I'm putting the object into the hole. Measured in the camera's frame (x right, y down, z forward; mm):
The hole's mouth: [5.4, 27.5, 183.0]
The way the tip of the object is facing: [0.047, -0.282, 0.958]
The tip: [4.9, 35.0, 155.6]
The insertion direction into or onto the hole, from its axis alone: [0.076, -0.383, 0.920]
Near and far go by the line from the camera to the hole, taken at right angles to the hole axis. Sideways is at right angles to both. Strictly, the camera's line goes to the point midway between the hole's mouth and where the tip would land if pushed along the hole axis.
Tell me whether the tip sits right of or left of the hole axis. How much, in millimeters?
Right, 1.4 mm
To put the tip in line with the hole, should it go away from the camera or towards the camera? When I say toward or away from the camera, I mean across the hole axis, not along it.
Away
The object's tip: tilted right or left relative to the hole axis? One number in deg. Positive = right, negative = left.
-1
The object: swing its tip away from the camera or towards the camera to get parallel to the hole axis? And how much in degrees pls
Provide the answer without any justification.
Towards, 6 degrees
